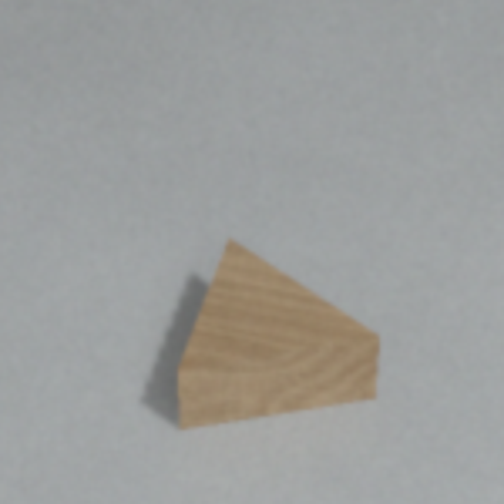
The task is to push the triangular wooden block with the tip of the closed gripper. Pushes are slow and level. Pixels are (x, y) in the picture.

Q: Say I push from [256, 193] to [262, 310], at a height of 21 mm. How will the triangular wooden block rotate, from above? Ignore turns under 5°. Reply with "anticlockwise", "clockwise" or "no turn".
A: anticlockwise
